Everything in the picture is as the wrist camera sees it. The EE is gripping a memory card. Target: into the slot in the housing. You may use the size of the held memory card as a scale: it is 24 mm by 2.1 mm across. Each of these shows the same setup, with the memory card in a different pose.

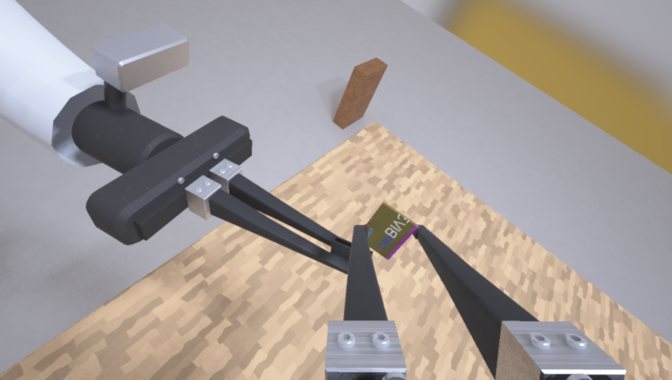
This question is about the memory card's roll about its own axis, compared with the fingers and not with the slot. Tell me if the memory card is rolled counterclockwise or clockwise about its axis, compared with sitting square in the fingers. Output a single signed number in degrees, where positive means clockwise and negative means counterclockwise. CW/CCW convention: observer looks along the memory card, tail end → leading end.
23.3
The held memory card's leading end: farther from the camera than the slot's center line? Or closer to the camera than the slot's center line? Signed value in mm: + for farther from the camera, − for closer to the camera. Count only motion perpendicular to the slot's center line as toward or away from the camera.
-2.5
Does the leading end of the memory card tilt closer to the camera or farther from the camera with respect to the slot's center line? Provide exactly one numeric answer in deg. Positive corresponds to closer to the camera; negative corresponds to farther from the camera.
8.5
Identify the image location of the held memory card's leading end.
[372, 248]
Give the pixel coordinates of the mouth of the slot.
[352, 246]

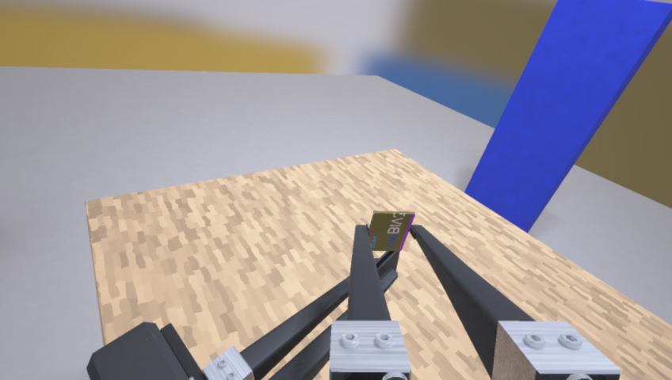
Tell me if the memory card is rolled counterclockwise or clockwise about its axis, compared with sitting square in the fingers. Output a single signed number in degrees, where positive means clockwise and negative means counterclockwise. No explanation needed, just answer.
-6.5
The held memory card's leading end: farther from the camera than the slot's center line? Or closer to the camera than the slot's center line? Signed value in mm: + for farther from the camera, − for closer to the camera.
-4.2
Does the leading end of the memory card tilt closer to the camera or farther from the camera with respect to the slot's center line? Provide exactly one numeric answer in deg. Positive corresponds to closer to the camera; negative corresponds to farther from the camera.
6.3
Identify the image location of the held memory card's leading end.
[382, 249]
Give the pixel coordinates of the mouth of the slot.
[385, 257]
